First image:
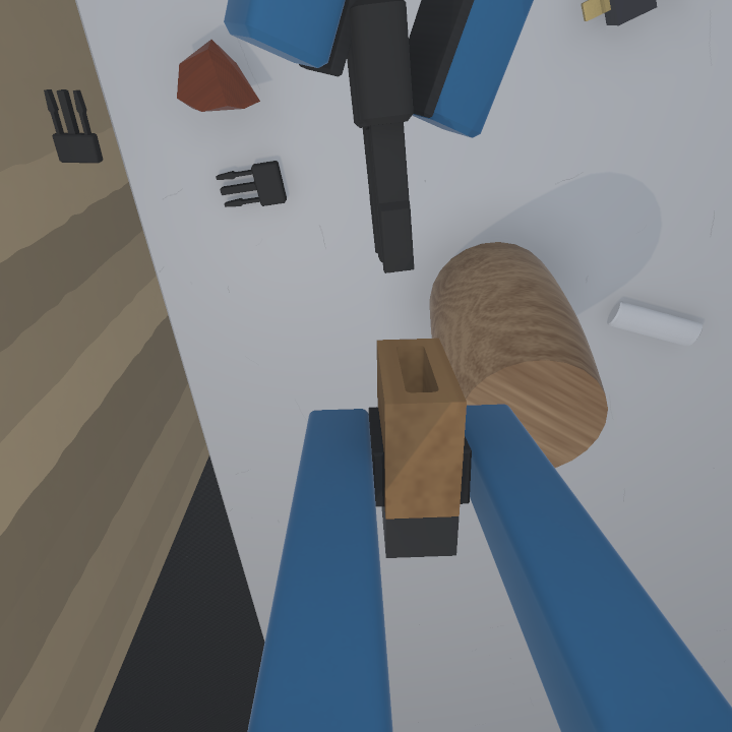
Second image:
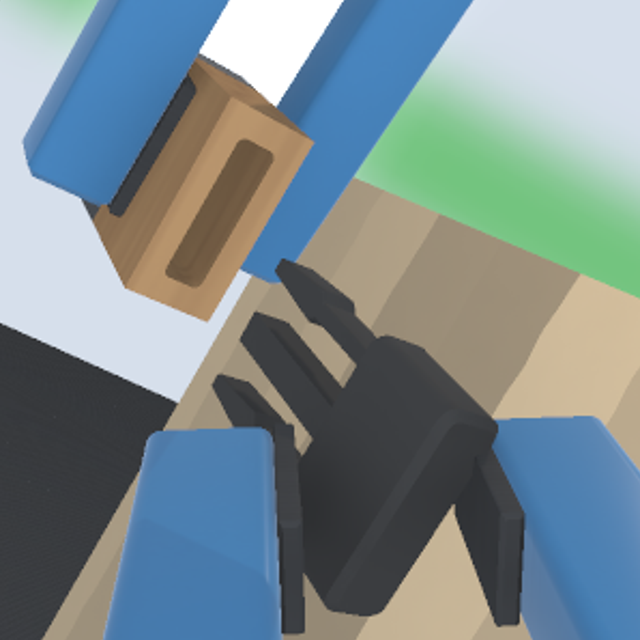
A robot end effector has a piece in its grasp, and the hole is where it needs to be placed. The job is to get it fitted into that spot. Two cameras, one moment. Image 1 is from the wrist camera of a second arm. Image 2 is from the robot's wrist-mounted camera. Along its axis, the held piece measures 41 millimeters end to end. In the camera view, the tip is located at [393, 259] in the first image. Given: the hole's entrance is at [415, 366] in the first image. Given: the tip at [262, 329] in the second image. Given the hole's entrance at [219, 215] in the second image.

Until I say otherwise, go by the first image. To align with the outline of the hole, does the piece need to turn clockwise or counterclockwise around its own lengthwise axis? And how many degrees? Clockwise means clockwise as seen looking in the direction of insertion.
2° clockwise
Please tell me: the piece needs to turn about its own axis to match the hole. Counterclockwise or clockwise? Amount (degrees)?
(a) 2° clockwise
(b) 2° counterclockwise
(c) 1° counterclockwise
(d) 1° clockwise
a
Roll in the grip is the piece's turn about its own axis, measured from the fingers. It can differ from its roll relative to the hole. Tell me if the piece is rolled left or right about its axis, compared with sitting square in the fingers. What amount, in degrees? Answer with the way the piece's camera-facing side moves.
32° left
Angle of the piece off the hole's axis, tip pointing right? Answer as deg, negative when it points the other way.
5
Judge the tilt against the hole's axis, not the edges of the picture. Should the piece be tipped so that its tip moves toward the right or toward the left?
Its tip should move toward the left.
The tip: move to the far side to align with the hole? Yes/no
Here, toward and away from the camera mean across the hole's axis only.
no
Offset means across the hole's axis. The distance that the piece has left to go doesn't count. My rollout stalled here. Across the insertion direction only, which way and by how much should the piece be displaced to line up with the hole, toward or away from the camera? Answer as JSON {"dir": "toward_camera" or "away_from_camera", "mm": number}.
{"dir": "toward_camera", "mm": 6.4}
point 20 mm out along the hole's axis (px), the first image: [417, 270]
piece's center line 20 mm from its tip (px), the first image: [383, 152]
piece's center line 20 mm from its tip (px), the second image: [326, 410]
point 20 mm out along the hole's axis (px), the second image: [262, 272]
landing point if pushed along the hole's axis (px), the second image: [219, 265]
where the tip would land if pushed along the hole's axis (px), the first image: [393, 354]
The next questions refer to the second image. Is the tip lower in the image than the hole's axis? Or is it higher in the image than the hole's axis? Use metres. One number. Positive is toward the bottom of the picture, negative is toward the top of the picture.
0.0080
